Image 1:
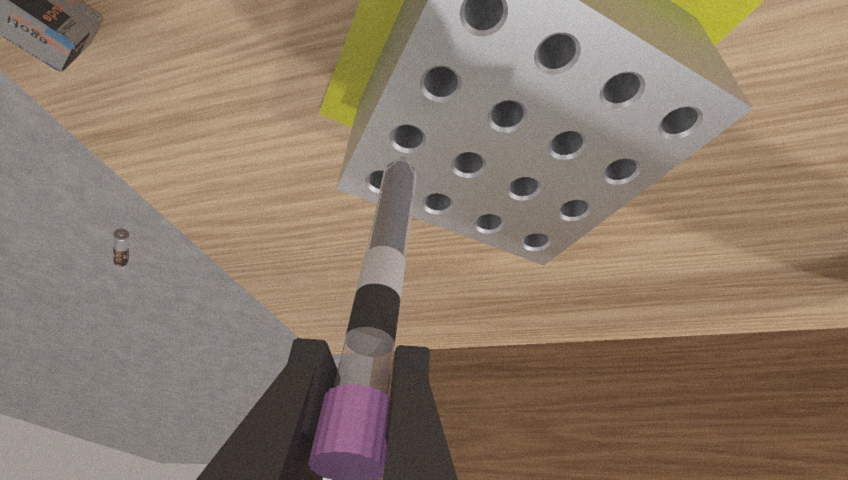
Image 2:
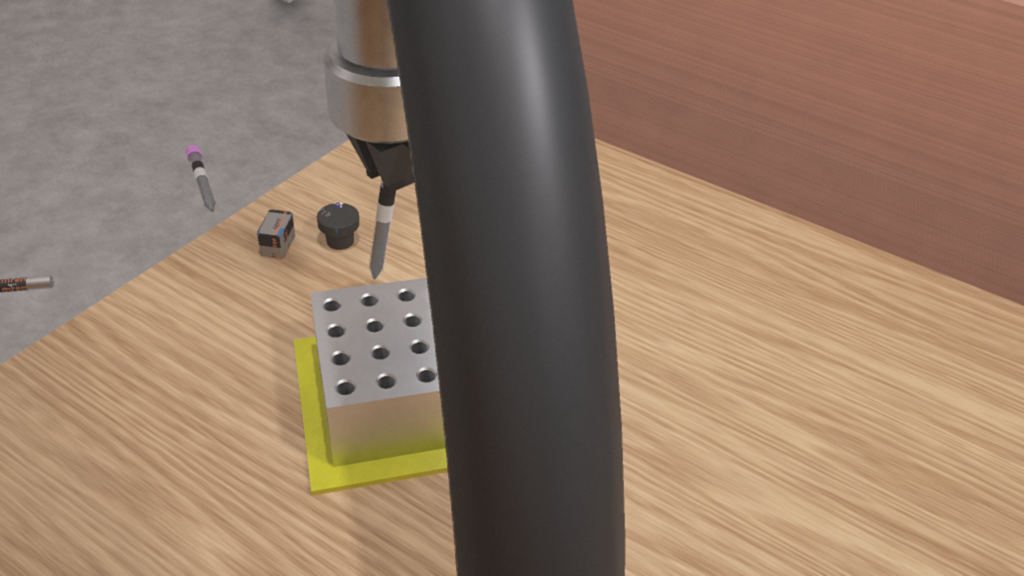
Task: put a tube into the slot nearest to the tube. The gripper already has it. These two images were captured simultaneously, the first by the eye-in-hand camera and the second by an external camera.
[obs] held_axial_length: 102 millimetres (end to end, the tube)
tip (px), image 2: (374, 278)
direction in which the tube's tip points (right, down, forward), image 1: [0.06, -0.66, 0.75]
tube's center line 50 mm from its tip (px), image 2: (383, 218)
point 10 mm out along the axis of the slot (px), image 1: (405, 157)
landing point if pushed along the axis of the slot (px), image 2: (375, 296)
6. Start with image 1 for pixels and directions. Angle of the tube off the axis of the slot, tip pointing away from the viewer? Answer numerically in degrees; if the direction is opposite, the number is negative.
11
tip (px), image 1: (402, 159)
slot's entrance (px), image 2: (369, 299)
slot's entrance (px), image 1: (407, 139)
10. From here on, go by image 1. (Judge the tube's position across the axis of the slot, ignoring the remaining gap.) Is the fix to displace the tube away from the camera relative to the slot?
Yes
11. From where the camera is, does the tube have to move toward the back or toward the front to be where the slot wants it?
back
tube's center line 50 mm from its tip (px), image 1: (384, 260)
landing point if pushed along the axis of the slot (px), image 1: (407, 127)
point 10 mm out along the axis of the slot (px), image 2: (368, 289)
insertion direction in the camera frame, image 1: [0.07, -0.79, 0.61]
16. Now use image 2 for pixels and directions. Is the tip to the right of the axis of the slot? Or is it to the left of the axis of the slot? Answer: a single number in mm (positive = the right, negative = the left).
5
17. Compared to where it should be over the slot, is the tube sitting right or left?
right
